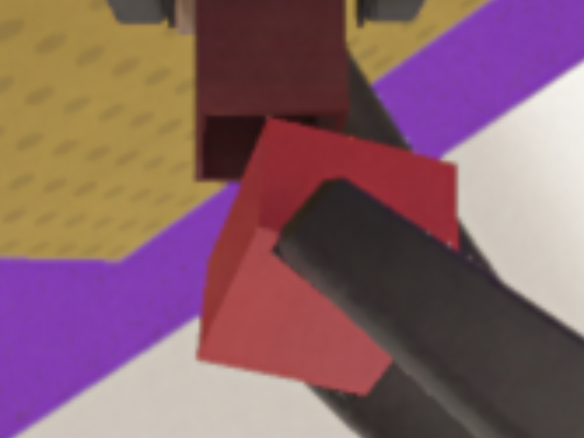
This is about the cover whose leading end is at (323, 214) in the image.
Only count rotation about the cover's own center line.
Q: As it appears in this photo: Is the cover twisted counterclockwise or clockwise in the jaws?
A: Clockwise
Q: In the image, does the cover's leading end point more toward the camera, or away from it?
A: Away
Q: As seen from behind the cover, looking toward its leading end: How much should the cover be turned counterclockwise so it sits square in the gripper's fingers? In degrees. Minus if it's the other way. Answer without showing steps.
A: +10
